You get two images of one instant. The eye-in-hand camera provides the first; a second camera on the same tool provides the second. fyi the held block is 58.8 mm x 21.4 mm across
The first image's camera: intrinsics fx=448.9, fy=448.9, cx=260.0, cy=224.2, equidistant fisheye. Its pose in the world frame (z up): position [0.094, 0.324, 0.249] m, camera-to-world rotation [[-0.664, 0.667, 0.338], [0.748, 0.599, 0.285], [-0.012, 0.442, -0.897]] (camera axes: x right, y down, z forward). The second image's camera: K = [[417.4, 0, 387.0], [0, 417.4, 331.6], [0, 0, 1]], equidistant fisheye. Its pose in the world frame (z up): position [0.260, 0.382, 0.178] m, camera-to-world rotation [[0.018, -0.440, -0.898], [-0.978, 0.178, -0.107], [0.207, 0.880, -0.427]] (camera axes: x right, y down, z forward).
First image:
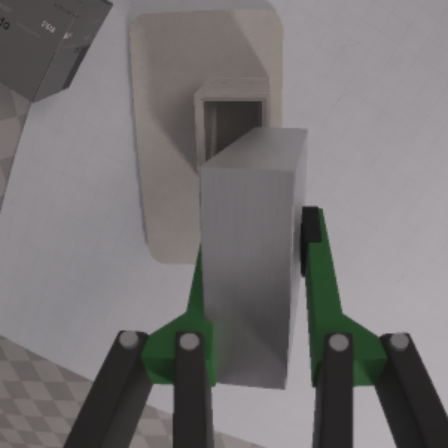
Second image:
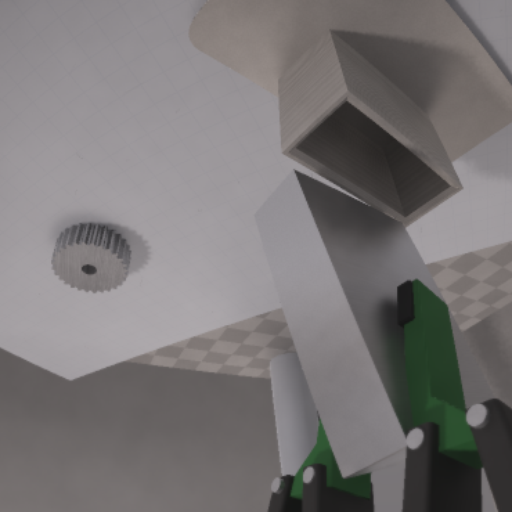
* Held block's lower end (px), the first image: (280, 197)
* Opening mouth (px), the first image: (233, 171)
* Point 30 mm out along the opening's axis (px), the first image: (228, 197)
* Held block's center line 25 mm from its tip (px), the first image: (273, 214)
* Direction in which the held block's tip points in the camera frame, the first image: [0.13, -0.31, 0.94]
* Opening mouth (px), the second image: (381, 170)
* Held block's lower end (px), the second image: (335, 217)
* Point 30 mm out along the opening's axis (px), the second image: (399, 229)
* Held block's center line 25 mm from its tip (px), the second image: (358, 269)
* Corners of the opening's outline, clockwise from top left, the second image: (295, 151), (347, 103), (452, 189), (406, 220)
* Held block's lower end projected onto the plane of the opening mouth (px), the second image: (330, 193)
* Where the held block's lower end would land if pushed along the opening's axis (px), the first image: (279, 186)
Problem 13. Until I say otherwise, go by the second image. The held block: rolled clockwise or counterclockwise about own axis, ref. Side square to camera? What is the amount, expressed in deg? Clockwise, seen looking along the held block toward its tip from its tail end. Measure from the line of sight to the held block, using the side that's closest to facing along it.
Counterclockwise, 30°
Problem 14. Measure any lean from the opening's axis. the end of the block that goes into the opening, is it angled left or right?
left
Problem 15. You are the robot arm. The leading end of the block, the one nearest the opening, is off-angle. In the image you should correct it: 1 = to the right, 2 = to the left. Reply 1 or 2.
1
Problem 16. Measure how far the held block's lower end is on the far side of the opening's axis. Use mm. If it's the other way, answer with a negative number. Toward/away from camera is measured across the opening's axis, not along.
+5.7
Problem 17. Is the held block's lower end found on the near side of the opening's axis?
No
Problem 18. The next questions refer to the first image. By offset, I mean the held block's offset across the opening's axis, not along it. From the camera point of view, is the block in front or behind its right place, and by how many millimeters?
Behind, 5.7 mm
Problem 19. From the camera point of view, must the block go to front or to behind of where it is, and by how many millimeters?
To front, 5.7 mm
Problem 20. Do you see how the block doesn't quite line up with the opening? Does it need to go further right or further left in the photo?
It needs to go further left.
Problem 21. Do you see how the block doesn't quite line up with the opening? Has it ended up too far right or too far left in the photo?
It's ended up too far right.
